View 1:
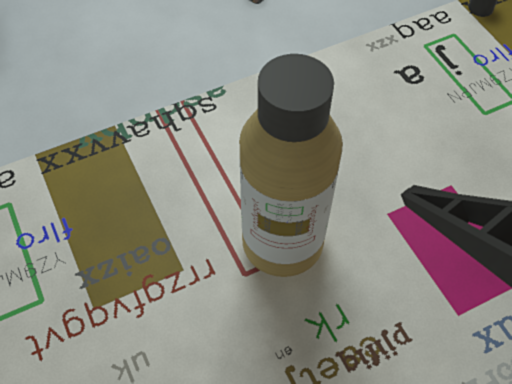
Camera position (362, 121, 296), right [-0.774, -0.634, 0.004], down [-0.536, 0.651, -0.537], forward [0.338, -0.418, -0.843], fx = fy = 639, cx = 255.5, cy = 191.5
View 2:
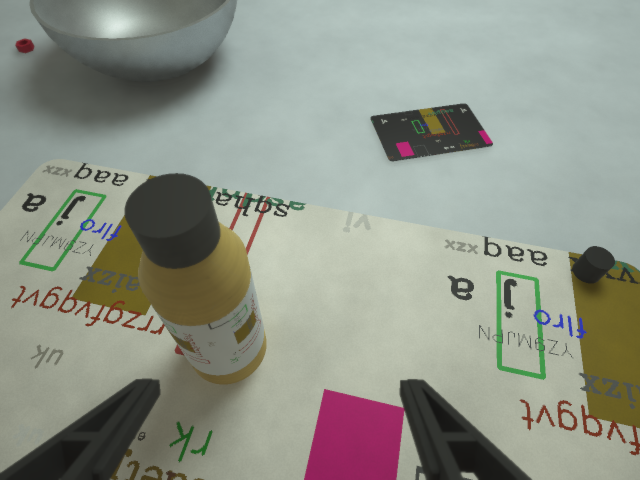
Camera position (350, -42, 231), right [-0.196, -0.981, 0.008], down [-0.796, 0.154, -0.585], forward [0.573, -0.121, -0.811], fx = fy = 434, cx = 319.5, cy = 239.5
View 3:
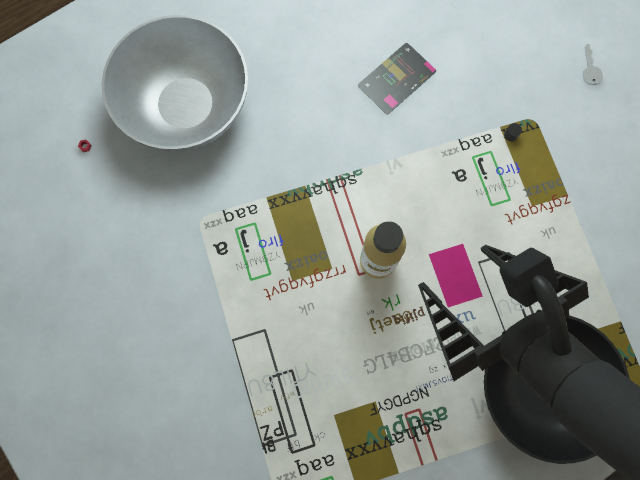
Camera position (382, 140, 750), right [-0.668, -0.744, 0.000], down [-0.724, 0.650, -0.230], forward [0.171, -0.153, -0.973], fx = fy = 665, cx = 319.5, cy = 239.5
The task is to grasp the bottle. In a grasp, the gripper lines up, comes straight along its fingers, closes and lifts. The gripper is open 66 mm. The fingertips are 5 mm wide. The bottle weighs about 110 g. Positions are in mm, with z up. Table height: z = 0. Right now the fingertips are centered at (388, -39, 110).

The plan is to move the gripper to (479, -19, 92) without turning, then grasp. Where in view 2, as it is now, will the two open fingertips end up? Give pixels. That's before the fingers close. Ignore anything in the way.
(125, 197) and (281, 198)

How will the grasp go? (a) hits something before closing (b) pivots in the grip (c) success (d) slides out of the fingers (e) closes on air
c

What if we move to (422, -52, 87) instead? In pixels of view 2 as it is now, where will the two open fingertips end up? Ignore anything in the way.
(215, 308) and (395, 308)

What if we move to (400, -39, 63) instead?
(197, 394) and (370, 395)

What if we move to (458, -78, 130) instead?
(263, 145) and (456, 146)

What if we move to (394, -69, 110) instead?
(266, 346) and (491, 347)

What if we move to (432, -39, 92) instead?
(176, 284) and (356, 285)

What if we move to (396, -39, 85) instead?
(182, 386) and (380, 386)

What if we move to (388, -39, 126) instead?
(141, 365) and (409, 366)
